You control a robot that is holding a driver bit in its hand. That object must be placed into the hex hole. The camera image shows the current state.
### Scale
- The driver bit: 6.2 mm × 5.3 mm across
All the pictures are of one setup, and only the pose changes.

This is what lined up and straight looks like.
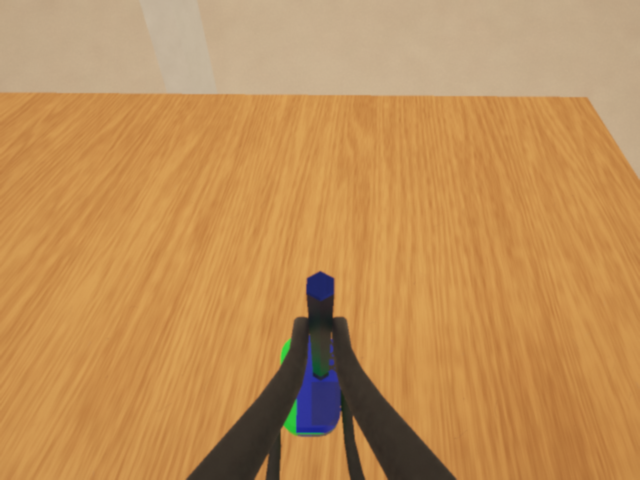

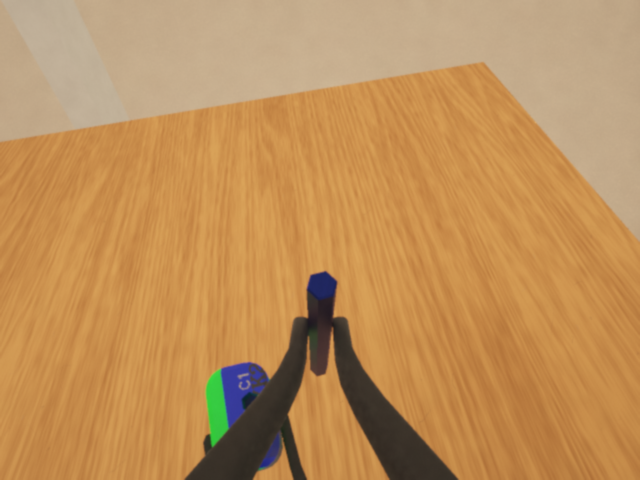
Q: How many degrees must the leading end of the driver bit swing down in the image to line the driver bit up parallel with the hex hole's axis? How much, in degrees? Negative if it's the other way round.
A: 0
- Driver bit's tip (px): [319, 367]
